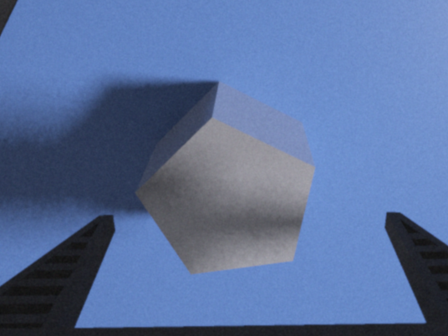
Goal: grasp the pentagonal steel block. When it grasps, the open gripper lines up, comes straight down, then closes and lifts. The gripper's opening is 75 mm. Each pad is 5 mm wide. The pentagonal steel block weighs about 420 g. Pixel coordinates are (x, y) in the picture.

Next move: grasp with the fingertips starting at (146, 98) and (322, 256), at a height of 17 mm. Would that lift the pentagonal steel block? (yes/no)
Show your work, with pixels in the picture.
Way in: clear.
The fingers overlap it by 18 mm from their tips.
Width at the pads: 45 mm
Once gripped, the pads press on it head-on.
Weight: about 420 g
Center of mass: (231, 177), 4 mm horizontally from the middle of where it's gripped
The pads can hold that.
Answer: yes
